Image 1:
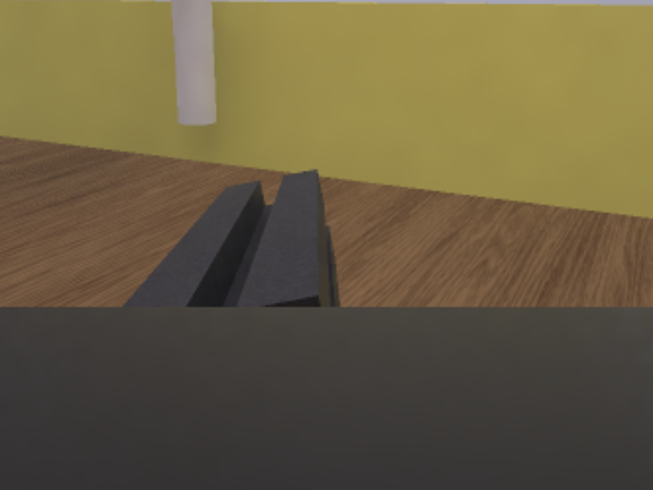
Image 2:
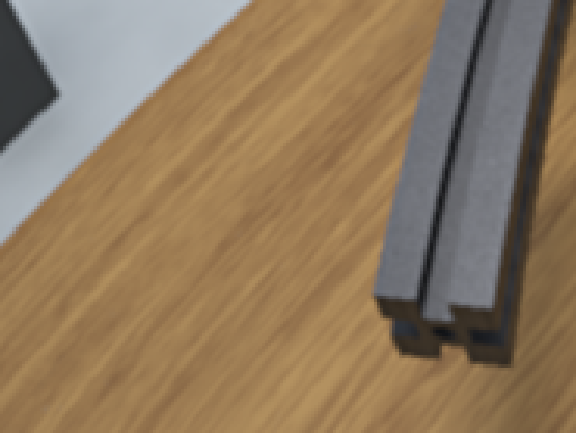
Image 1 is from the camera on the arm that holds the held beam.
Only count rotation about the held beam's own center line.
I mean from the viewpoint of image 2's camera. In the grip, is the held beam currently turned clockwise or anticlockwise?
clockwise
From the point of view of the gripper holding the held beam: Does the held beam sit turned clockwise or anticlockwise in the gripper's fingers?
anticlockwise
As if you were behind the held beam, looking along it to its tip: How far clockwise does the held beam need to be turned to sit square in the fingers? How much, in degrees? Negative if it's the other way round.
11
